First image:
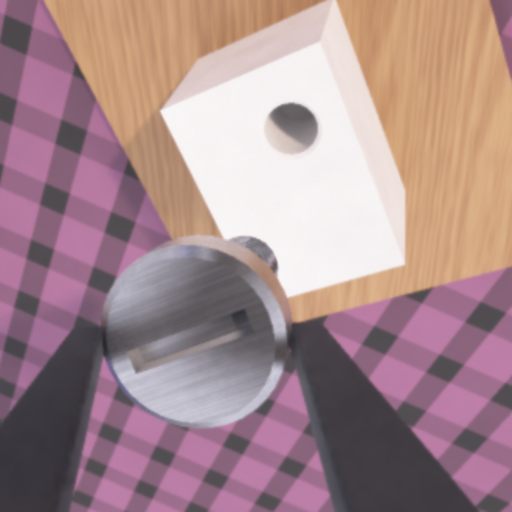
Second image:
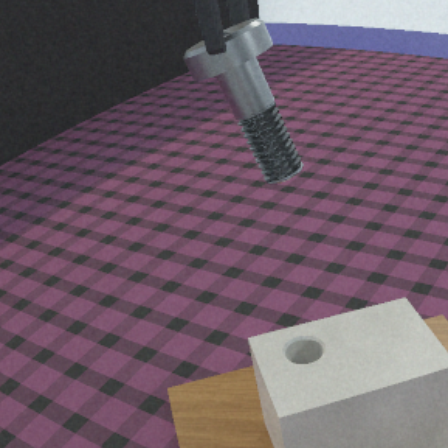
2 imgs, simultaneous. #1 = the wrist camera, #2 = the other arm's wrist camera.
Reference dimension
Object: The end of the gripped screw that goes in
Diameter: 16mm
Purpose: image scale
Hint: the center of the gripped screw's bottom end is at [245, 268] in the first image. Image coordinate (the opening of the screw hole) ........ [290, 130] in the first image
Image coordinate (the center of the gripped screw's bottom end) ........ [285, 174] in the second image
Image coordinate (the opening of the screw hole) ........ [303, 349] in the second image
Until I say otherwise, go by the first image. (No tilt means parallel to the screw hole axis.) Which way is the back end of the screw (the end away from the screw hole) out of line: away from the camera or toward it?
Toward it
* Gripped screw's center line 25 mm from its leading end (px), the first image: [225, 294]
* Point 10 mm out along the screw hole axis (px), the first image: [286, 142]
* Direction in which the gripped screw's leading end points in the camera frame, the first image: [0.25, -0.27, 0.93]
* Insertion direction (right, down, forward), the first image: [0.25, -0.57, 0.78]
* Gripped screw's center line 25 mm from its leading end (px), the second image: [257, 115]
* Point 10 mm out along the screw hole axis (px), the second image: [301, 331]
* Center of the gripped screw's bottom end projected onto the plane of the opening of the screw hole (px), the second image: [303, 349]
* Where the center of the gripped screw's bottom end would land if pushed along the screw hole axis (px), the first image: [290, 130]
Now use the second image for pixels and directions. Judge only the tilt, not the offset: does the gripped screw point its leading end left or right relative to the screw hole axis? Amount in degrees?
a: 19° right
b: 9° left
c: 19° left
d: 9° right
a
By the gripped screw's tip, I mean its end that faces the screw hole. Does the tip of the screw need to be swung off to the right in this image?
No.
